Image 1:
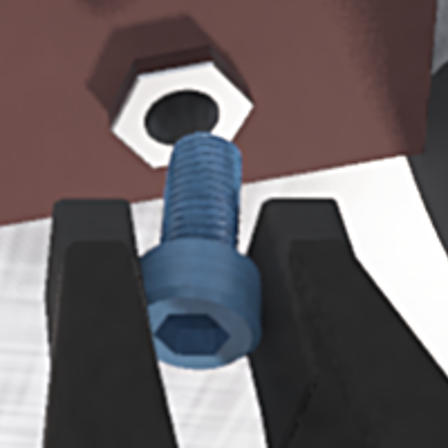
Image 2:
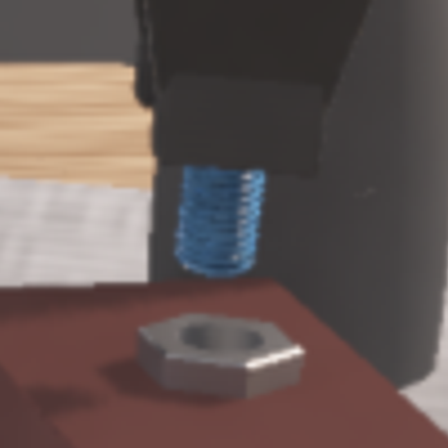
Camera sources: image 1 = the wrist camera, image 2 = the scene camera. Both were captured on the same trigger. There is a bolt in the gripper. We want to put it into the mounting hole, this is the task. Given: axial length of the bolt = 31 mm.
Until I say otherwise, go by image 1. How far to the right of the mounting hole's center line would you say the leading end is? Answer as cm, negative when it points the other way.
0.18
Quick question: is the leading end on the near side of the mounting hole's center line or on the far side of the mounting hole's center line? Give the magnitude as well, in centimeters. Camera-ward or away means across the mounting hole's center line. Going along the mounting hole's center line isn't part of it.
0.07 cm to the near side
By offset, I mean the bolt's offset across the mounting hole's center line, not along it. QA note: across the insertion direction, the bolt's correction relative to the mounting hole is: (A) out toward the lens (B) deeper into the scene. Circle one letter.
B
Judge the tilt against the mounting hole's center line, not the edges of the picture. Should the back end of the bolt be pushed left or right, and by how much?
Right, 12°
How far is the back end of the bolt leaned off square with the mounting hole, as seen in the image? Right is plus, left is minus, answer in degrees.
-12°
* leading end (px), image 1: (205, 158)
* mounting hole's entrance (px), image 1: (181, 118)
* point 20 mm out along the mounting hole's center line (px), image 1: (206, 219)
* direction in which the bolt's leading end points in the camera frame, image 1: [0.21, -0.69, 0.69]
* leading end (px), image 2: (214, 257)
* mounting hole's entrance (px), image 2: (220, 337)
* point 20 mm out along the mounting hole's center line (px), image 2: (232, 179)
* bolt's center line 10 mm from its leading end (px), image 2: (222, 185)
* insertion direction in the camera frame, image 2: [-0.07, 0.99, 0.11]
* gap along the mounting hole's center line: 0.97 cm
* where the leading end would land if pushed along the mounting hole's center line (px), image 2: (208, 333)
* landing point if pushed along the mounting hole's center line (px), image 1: (193, 111)
